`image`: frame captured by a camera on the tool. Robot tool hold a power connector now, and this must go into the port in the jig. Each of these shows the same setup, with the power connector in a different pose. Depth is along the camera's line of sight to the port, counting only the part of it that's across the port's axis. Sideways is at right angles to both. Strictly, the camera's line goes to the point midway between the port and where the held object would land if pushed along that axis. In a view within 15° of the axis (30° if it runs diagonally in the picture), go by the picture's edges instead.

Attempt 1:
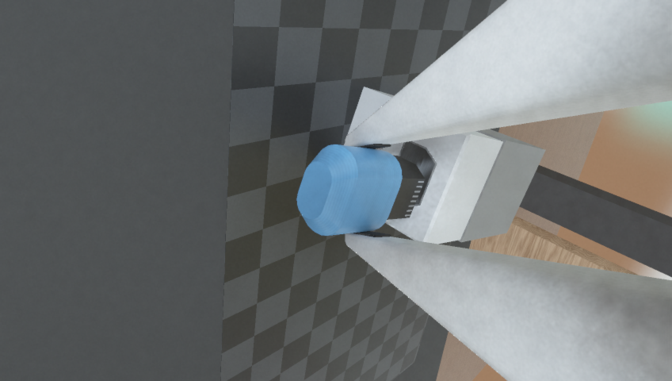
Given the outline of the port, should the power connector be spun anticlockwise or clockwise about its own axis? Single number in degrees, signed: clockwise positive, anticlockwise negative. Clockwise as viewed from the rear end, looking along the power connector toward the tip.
0

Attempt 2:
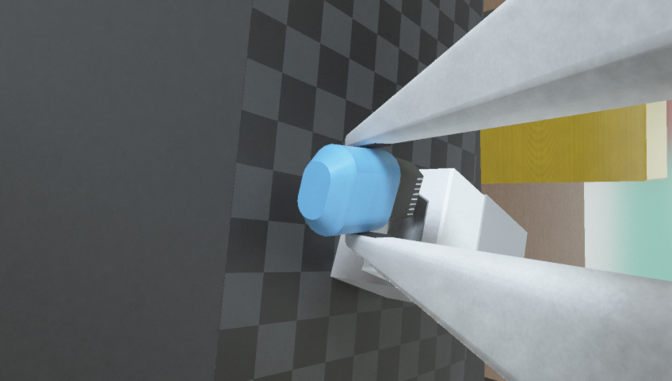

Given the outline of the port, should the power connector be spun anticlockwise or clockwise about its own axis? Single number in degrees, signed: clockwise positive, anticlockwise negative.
-18

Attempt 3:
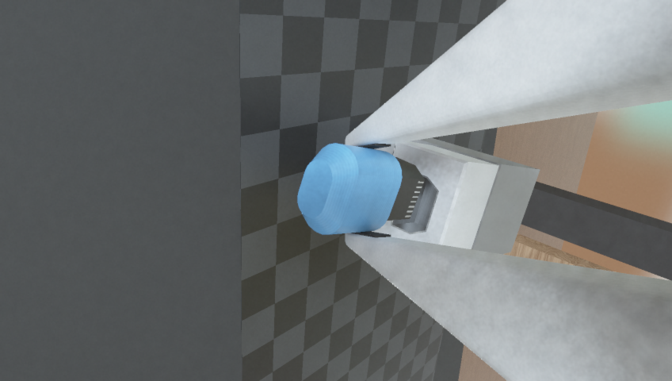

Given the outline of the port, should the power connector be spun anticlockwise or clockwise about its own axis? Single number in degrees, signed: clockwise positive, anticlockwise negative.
-4

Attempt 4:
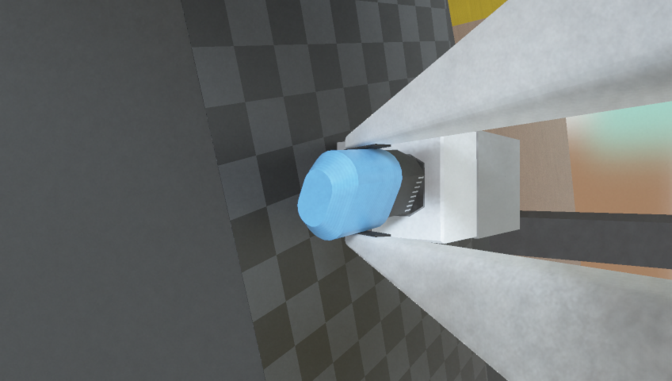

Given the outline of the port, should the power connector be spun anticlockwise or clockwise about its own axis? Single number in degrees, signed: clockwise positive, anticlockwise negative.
-27

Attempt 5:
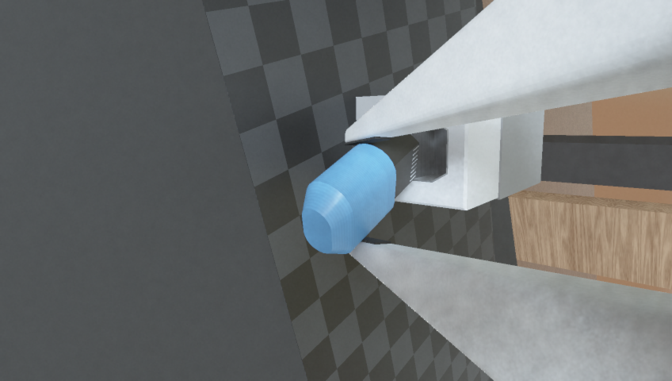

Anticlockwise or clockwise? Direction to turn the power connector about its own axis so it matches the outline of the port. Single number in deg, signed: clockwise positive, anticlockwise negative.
-19

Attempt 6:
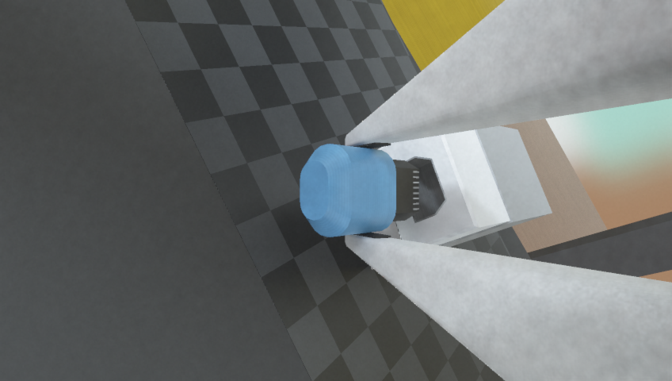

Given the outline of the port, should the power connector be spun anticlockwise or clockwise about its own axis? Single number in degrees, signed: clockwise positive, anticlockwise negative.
-21

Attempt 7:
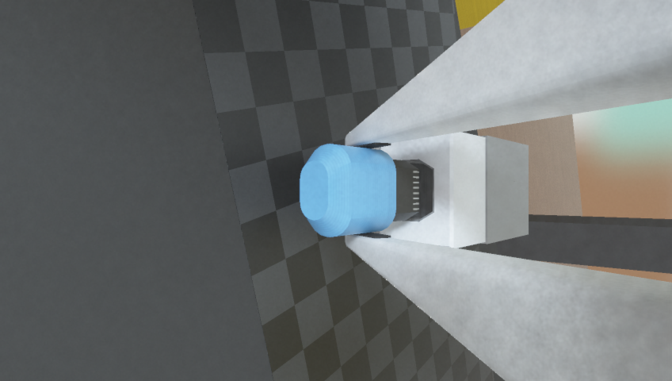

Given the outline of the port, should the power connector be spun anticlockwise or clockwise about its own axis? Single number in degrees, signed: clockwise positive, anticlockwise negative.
0

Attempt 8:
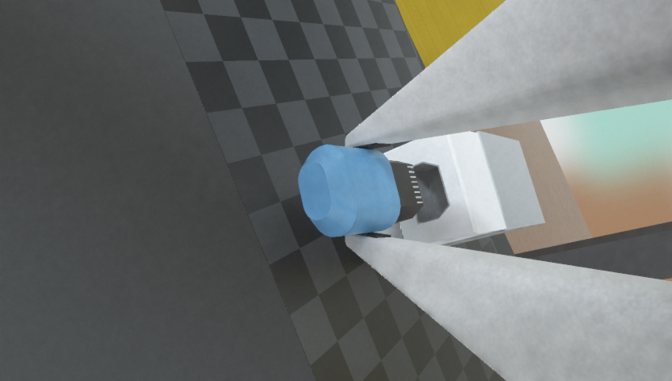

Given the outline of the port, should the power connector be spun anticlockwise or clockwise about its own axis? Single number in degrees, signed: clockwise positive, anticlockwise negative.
0
